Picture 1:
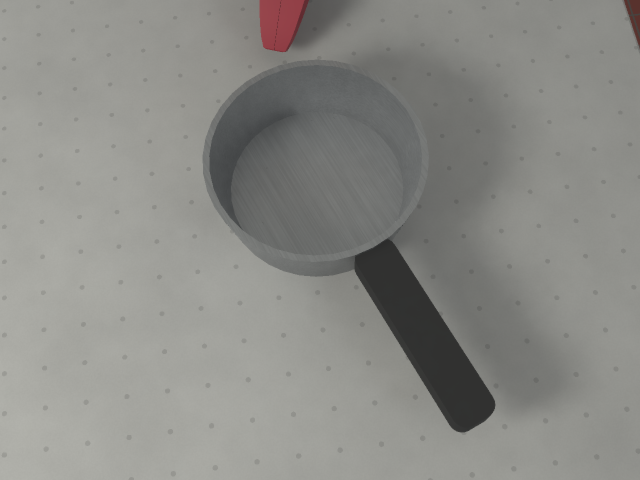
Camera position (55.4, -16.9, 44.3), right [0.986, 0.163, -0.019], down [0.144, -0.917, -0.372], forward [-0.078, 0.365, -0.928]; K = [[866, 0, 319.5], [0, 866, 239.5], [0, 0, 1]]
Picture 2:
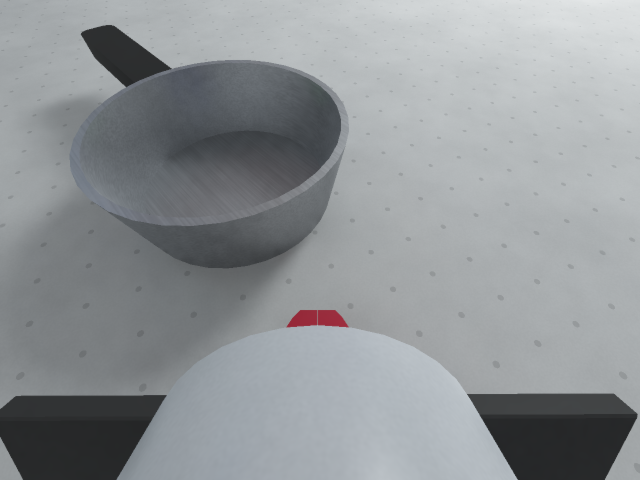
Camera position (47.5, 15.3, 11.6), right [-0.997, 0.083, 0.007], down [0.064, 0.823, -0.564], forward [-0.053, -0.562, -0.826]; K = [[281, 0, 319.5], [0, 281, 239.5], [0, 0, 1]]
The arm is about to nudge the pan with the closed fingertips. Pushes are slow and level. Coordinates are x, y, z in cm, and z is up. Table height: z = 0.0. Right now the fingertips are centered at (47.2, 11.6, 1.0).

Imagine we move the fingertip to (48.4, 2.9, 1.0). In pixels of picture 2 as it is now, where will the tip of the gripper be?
(283, 165)

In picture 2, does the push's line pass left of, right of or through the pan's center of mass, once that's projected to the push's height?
Right of it

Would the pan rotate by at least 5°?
Yes
